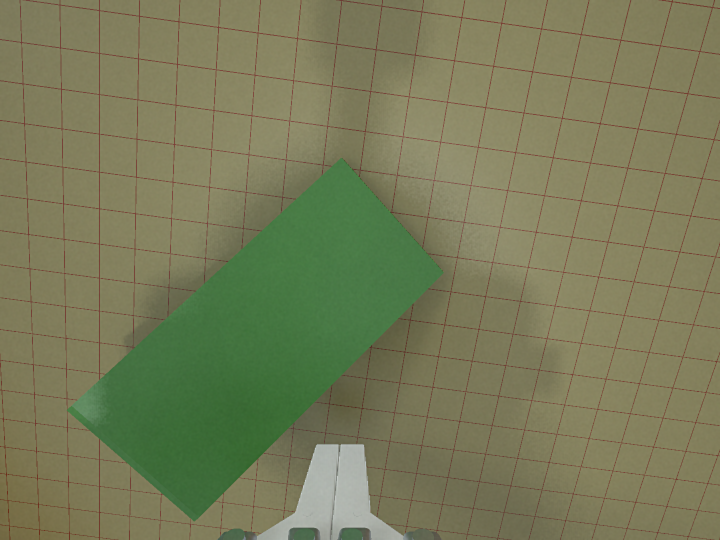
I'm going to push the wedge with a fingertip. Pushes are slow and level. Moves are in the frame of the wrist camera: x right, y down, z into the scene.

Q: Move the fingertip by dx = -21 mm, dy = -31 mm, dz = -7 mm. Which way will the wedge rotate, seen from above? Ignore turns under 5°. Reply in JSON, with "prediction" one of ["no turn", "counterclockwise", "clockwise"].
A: {"prediction": "counterclockwise"}
